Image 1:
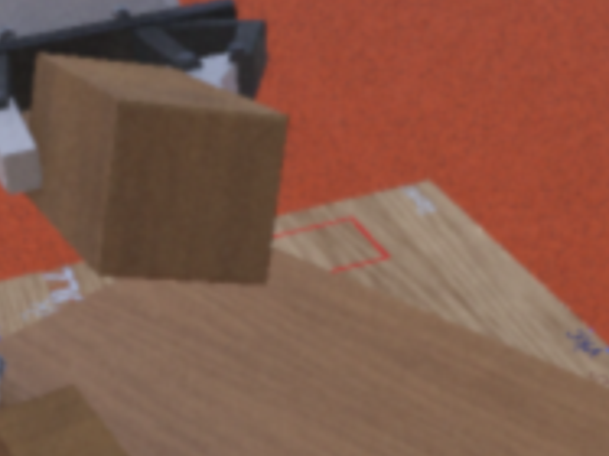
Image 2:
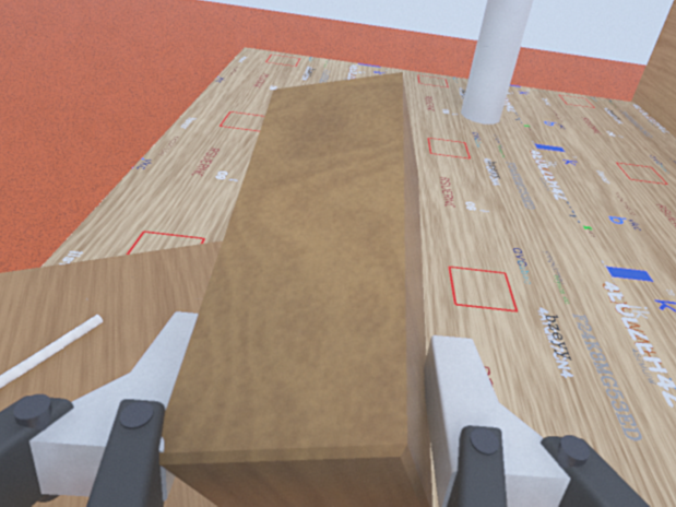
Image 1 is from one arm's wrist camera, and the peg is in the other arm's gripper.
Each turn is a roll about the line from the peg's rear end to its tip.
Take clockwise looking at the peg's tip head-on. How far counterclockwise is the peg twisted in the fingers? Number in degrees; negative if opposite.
-17

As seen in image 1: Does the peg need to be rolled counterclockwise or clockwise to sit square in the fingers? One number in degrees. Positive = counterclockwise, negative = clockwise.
+17
